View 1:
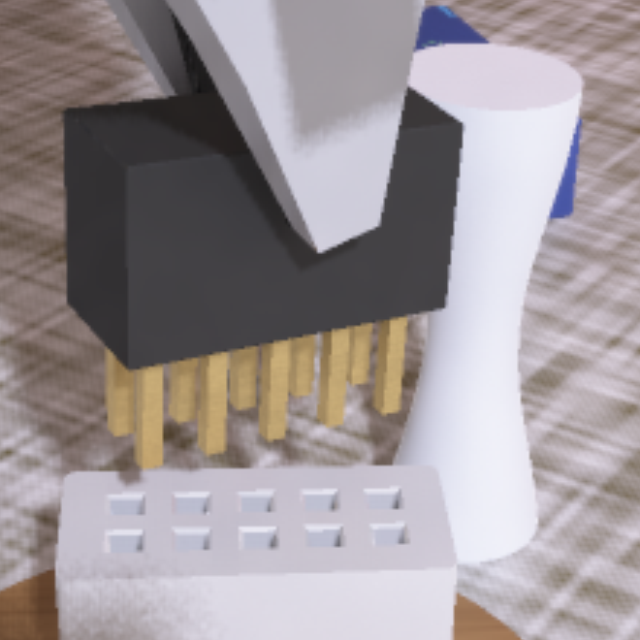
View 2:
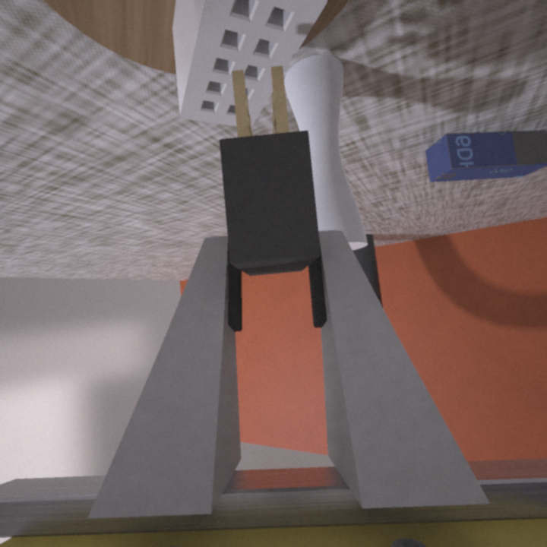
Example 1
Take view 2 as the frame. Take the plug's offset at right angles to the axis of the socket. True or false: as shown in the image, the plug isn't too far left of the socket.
True
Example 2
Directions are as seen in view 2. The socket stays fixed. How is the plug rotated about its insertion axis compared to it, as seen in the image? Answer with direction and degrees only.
counterclockwise 25 degrees
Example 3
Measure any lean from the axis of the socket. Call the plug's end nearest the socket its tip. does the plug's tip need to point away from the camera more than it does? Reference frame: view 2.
yes
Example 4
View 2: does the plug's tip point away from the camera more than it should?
no
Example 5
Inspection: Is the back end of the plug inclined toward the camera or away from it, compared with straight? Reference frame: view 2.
The back end is inclined 2° away from the camera.
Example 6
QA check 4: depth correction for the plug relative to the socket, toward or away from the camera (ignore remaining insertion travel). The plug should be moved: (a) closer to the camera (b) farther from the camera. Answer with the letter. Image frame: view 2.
a
